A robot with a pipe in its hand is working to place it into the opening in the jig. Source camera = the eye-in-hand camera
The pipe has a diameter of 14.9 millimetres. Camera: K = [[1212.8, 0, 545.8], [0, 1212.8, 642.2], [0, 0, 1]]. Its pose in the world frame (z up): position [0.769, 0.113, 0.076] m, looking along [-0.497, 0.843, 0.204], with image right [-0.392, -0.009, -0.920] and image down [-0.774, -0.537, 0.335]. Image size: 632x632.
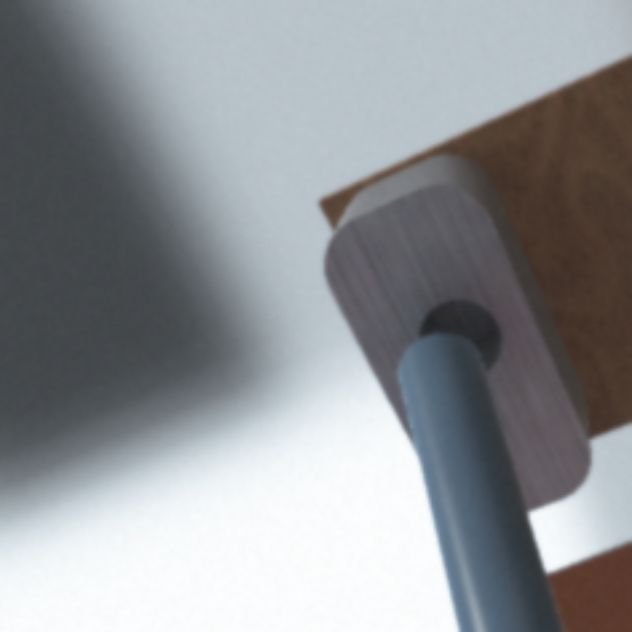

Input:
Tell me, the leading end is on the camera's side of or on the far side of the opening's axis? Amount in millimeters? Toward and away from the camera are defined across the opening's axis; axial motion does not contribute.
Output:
2 mm to the far side
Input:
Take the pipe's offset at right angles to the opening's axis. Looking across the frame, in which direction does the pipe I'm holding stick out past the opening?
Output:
To the left.
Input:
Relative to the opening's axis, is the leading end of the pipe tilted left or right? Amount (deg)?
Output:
15.3° left
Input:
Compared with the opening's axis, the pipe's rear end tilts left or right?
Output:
right
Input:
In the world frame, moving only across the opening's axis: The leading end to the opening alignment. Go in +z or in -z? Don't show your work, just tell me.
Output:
-z
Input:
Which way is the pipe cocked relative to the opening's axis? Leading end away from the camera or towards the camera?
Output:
towards
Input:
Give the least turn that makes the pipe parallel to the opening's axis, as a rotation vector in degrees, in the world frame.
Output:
[-5, 0, 20]
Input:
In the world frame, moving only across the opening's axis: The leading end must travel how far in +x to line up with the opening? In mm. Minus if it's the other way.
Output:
0
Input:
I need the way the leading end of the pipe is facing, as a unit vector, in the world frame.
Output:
[0.35, 0.93, 0.08]
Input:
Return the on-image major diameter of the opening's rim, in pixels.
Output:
84
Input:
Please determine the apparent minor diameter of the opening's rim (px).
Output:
80
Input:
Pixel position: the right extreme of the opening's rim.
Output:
x=501, y=349
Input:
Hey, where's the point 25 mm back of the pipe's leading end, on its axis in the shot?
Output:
x=465, y=462
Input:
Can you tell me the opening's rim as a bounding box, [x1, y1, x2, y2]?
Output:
[418, 299, 501, 380]
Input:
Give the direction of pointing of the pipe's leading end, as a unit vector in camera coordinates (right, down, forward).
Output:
[-0.22, -0.75, 0.63]
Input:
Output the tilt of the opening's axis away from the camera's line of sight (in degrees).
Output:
18.8
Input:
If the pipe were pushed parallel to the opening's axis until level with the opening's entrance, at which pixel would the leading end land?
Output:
x=444, y=346
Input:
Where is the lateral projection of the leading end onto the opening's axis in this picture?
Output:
x=456, y=363
